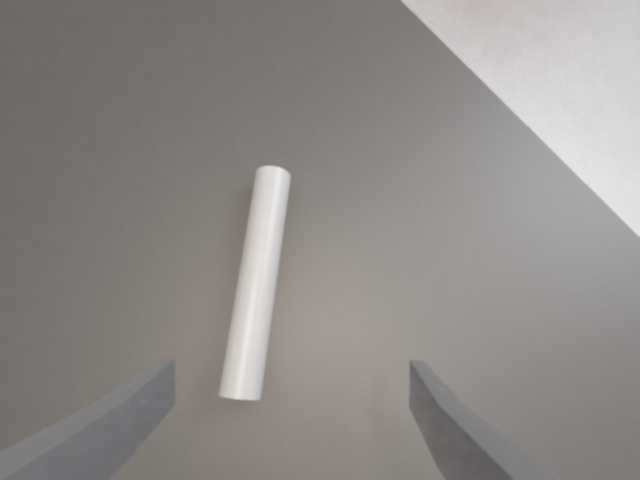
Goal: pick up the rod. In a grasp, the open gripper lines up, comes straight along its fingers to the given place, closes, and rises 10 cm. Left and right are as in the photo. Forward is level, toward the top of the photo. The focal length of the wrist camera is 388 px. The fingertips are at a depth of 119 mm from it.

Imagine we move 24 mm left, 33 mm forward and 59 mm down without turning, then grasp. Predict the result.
It's held firmly, and lifts cleanly.

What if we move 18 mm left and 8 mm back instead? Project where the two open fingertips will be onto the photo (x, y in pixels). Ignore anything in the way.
(114, 410) and (352, 413)

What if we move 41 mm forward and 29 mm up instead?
(154, 224) and (420, 226)

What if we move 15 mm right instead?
(224, 381) and (459, 384)

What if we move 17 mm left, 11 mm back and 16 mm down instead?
(137, 412) and (349, 415)

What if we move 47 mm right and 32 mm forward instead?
(327, 279) and (544, 281)

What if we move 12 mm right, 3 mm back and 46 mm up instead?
(149, 404) and (523, 408)

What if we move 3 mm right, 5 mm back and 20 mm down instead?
(203, 393) and (407, 396)
